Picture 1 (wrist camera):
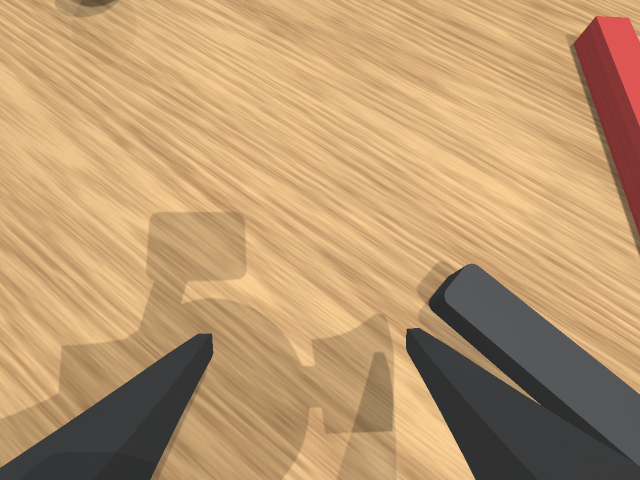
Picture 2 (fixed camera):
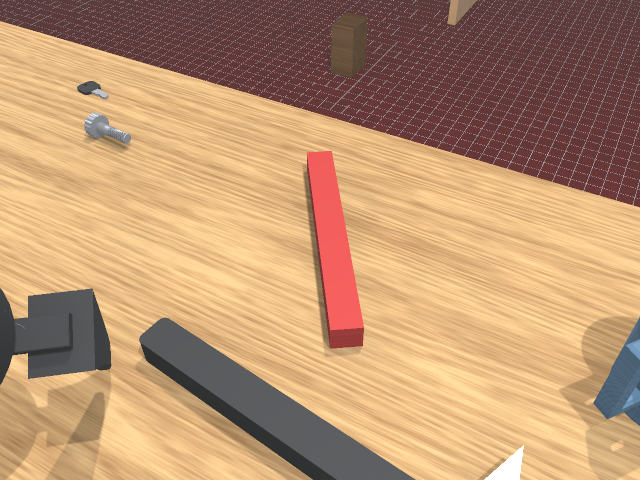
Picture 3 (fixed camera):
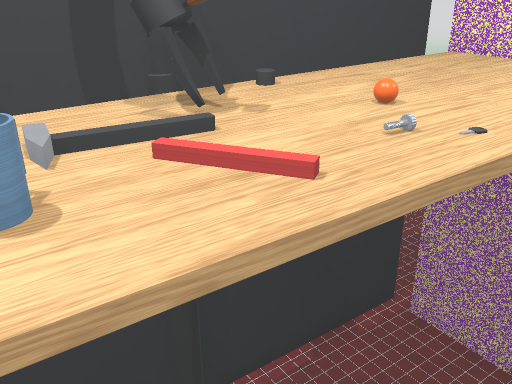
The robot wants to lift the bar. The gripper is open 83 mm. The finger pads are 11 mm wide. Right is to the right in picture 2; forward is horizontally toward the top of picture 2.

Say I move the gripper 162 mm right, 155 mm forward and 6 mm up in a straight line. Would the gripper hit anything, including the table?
No
